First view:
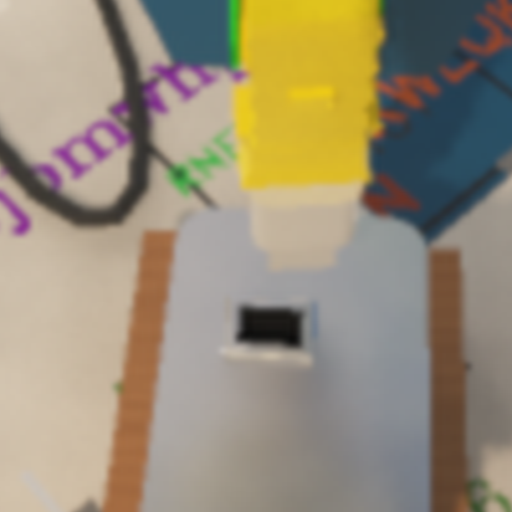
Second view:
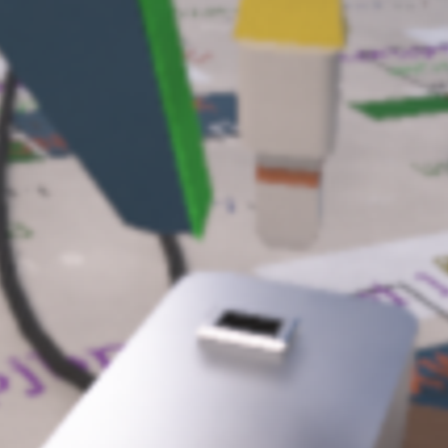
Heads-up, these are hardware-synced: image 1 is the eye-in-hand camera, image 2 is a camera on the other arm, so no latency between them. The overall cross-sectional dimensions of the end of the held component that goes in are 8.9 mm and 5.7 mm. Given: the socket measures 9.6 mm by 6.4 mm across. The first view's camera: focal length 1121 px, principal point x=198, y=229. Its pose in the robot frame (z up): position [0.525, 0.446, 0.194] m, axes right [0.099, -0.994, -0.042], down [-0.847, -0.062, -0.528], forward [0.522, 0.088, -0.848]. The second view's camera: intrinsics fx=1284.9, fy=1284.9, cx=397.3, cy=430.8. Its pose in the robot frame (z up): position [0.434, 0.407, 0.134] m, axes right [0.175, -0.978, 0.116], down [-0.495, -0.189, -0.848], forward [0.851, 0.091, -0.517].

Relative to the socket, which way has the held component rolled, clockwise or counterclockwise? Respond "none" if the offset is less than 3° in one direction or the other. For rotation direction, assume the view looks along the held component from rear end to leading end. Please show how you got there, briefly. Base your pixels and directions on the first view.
Across its leading end, its midline runs from x=279, y=257 to x=321, y=254
Matched to the socket, that would run from x=279, y=254 to x=321, y=257
So it's rolled about 7° counterclockwise
Final answer: counterclockwise
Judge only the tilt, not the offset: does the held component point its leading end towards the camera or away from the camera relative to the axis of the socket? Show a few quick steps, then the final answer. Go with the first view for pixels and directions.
If it were straight, the held component would be seen about 31° from end-on
It's seen about 19° from end-on
Its rear end leans 31 - 19 = 12° towards the camera, so its leading end points away from the camera
Final answer: away
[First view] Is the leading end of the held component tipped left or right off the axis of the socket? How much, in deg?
right, 1°
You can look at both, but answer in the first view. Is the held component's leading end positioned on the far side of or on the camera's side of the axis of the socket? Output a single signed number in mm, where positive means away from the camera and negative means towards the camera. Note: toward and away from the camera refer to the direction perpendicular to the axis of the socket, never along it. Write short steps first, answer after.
The first view: leading end at x=300, y=256, socket at x=270, y=326
The second view: leading end at x=288, y=242, socket at x=249, y=323
Let g be the gap along the axis, d the offset away from the first view's camera, and s the offset to the right in the first view
s ≈ 3.8 mm
In the first view it looks 10.0 mm out along the axis: 0.45 g + 0.89 d - 0.02 s = 10.0
In the second view it looks 12.3 mm out along the axis: 0.89 g + 0.44 d - 0.1 s = 12.3
Solving: g = 11.5 mm, d = 5.5 mm
Final answer: 5.5
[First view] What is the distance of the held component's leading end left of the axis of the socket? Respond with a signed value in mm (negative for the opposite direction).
-3.8
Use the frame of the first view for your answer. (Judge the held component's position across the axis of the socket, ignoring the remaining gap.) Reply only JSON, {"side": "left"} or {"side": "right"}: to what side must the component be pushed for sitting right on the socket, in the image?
{"side": "left"}
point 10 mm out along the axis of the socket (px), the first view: x=271, y=293
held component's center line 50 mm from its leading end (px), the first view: x=306, y=90
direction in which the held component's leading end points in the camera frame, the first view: [0.07, 0.35, 0.93]
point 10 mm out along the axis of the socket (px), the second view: x=253, y=261
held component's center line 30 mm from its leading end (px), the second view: x=291, y=52
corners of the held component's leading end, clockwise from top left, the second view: x=270, y=233, x=310, y=237, x=307, y=251, x=266, y=247
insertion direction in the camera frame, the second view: [-0.12, 0.85, 0.52]
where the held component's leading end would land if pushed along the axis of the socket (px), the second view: x=283, y=312
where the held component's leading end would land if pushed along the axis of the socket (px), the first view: x=297, y=295
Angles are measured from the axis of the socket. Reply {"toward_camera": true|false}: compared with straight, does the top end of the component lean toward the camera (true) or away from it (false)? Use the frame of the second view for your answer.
{"toward_camera": true}
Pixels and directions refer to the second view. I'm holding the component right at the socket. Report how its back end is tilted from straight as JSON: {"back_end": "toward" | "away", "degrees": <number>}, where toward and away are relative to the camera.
{"back_end": "toward", "degrees": 11}
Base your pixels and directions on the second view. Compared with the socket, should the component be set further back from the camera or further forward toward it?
Further forward
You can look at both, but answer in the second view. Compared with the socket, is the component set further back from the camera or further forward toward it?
Further back
